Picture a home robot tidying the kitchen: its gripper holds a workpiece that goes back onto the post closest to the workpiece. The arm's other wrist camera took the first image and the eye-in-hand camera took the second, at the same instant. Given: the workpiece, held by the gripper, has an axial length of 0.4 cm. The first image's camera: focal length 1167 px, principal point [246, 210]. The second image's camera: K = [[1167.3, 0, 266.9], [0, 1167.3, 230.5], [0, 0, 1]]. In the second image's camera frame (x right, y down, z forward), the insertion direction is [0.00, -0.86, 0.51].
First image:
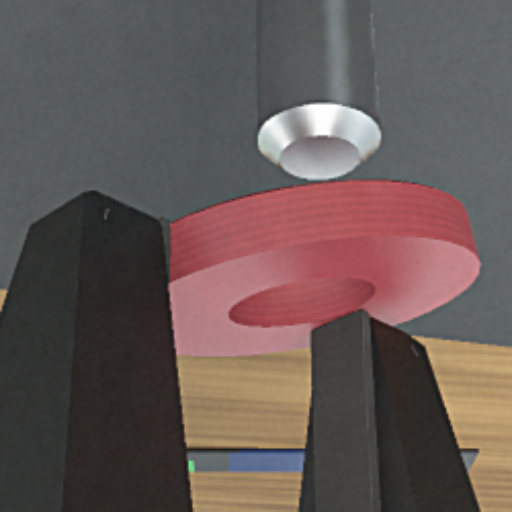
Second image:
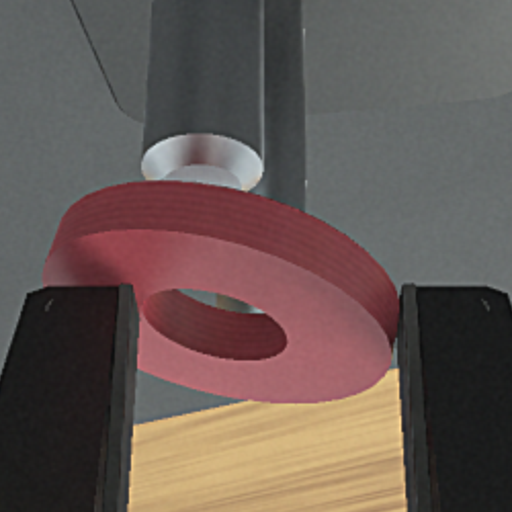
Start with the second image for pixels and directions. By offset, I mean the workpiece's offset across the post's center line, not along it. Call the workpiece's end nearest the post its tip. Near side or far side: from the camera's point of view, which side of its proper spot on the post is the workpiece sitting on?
Near side
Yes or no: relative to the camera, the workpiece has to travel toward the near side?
No
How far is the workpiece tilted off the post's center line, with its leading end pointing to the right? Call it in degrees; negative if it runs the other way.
13
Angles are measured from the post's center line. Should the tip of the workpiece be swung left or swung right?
It should be swung left.
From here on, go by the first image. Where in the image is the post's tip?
[319, 158]
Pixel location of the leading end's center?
[292, 251]
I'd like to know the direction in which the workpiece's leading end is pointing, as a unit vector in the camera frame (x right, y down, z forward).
[-0.16, -0.92, 0.36]
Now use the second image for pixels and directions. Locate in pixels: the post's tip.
[201, 186]
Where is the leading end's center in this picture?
[227, 278]
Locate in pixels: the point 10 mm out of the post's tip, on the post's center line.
[197, 293]
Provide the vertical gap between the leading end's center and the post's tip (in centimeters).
0.92 cm
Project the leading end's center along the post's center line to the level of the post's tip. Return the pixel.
[229, 179]
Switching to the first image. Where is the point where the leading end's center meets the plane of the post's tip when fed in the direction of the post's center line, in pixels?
[290, 152]
